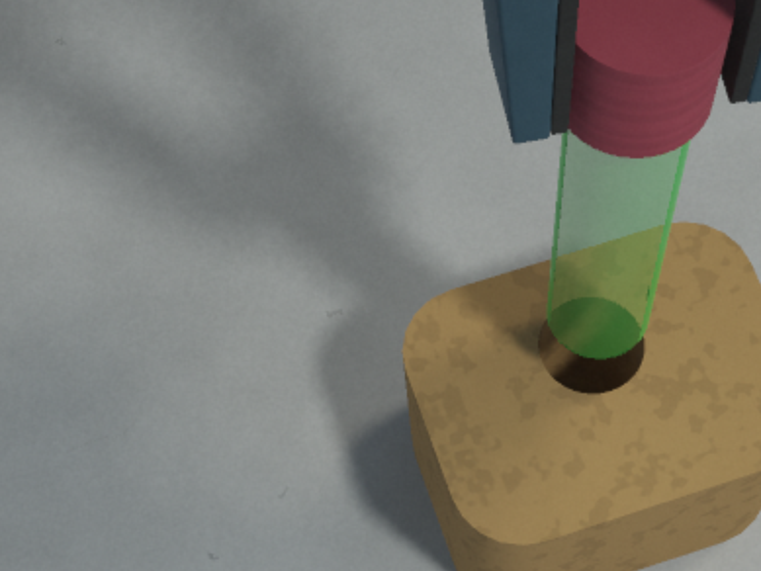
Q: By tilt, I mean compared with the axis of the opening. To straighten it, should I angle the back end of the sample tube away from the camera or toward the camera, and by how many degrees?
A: Toward the camera, 2 degrees
